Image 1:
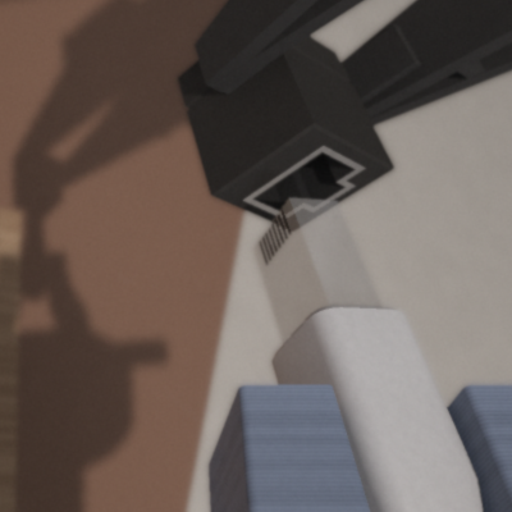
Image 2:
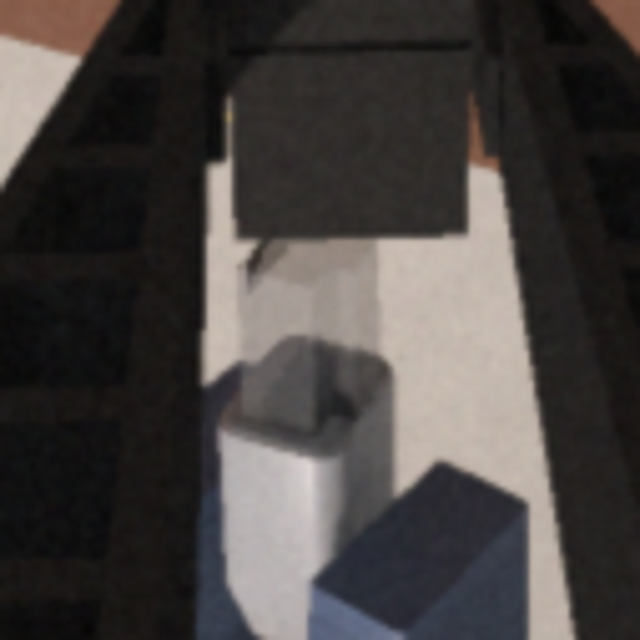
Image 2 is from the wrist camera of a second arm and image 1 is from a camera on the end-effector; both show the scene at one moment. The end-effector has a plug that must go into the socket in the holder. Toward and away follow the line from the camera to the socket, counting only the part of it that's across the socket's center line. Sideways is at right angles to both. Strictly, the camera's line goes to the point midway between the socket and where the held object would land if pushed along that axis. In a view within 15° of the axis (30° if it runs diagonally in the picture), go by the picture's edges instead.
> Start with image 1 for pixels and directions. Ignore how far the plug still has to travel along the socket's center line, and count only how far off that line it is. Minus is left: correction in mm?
3.1 mm

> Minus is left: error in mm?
-3.1 mm

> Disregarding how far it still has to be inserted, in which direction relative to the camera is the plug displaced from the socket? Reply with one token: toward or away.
toward

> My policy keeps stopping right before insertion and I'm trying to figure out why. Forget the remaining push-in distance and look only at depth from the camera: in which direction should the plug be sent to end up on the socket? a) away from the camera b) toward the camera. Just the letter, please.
a

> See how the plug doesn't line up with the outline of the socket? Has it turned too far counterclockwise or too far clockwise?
counterclockwise

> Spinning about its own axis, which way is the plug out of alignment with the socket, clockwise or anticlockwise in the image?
It's out anticlockwise.
